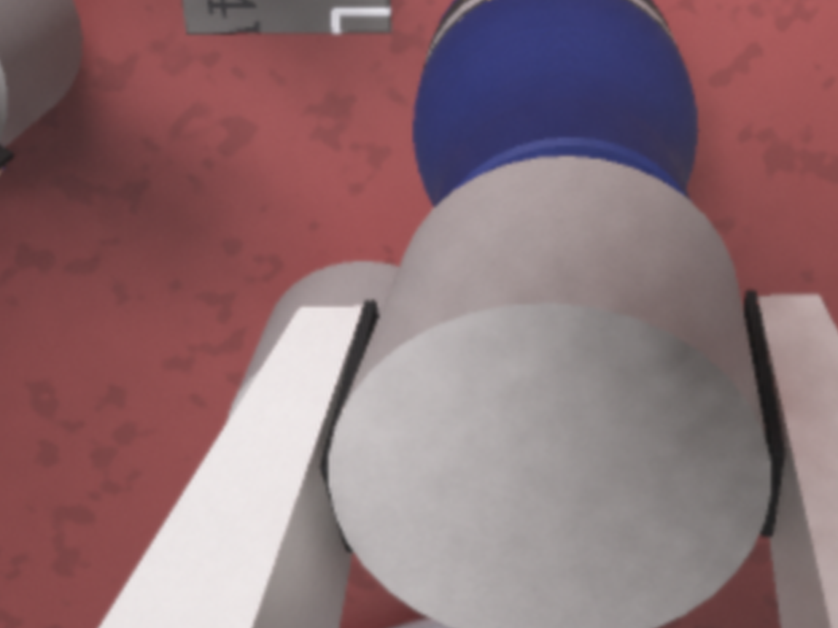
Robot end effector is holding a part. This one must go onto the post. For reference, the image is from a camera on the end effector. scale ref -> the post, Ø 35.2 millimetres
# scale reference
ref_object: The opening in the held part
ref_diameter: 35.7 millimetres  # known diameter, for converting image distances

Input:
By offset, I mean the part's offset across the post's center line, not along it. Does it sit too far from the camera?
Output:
No.
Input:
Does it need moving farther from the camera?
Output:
Yes.
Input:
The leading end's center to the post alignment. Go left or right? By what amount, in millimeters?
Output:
right, 0.1 mm
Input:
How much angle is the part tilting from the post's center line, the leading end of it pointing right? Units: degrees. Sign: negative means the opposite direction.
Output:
6
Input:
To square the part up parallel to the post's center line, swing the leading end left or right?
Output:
left
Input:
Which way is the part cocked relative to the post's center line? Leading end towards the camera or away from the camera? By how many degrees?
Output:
towards, 1 degree
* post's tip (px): [566, 265]
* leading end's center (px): [568, 307]
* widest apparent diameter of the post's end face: 266 px
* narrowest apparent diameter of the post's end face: 227 px
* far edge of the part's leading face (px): [577, 442]
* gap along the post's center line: 10.4 mm
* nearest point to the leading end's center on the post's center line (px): [569, 315]
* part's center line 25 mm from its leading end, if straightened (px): [579, 476]
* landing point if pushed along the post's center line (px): [565, 257]
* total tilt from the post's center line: 6 degrees
